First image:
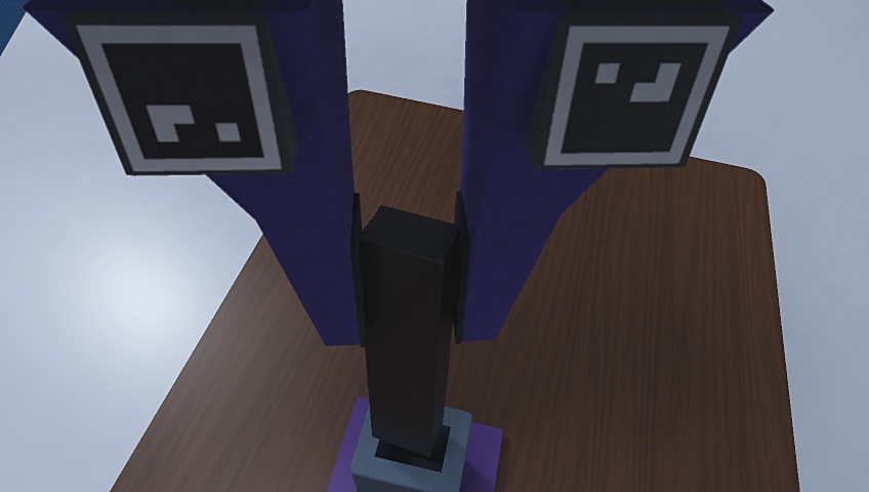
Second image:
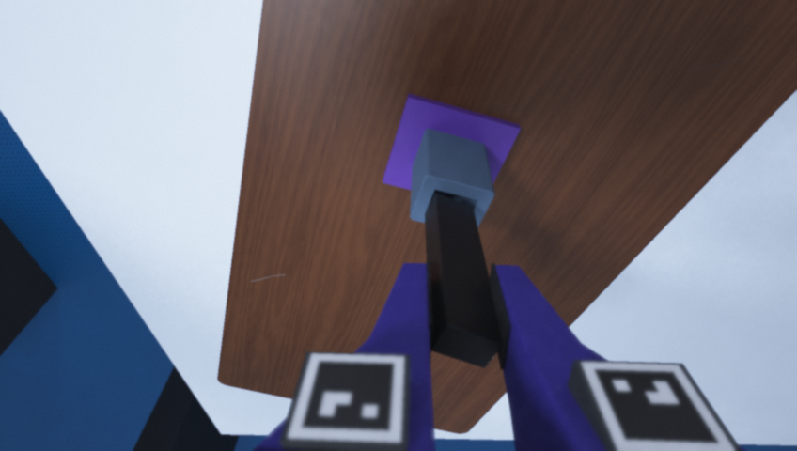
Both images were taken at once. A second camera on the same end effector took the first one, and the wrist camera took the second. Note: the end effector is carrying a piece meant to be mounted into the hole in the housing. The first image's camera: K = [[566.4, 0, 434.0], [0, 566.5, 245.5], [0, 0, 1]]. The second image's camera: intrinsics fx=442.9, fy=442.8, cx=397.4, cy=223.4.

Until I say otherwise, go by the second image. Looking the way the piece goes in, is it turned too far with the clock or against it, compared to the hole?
With it
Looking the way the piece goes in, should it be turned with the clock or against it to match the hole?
Against it
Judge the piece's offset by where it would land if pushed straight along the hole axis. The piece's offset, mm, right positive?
-1.1 mm
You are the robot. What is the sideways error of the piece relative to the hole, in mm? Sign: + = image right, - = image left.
-1.1 mm
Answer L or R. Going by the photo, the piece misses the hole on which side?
L
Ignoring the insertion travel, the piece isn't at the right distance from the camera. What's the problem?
It's too close to the camera.
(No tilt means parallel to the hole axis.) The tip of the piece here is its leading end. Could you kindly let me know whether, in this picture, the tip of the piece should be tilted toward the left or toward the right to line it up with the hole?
The tip should be tilted toward the right.
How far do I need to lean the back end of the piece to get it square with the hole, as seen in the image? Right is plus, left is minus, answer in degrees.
-2°
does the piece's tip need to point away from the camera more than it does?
no
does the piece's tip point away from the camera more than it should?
yes
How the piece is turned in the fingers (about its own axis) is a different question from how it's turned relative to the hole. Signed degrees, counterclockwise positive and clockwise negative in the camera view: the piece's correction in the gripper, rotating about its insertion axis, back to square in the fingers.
23°
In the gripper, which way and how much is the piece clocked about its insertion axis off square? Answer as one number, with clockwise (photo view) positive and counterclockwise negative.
23°
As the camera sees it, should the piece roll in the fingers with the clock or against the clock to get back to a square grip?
against the clock
